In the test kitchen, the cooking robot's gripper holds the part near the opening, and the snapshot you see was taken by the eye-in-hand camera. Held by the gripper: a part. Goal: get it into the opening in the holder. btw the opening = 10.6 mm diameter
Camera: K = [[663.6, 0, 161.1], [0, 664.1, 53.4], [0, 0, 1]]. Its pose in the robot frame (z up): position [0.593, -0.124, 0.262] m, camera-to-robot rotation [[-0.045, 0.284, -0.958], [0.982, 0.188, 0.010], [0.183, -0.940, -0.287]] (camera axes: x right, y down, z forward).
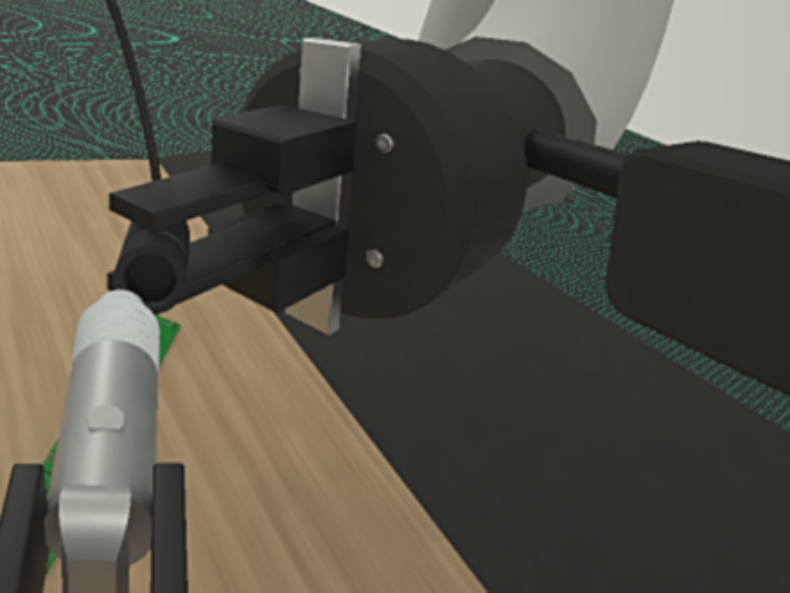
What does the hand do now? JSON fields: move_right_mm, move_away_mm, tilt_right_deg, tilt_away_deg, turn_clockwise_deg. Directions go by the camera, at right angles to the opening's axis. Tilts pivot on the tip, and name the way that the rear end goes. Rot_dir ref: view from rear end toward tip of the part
{"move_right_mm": 4.4, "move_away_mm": -6.0, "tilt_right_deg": -7, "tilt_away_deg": -9, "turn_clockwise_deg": 0}

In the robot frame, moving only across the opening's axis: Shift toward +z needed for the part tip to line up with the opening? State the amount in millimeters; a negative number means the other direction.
5.8

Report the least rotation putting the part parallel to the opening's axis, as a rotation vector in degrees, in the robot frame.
[0, -9, -6]

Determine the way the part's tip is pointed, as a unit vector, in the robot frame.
[-1.00, -0.04, 0.03]

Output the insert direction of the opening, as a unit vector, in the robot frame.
[-0.99, 0.06, -0.13]

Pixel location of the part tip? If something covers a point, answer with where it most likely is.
(120, 310)

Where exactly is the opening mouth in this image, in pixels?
(149, 280)

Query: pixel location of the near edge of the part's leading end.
(125, 290)

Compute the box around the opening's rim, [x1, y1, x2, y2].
[124, 256, 175, 304]

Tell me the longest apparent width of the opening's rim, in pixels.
51

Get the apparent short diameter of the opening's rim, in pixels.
48

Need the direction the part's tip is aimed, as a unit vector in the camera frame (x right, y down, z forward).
[0.01, -0.32, 0.95]

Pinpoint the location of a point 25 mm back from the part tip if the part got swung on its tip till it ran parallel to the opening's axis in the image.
(98, 388)
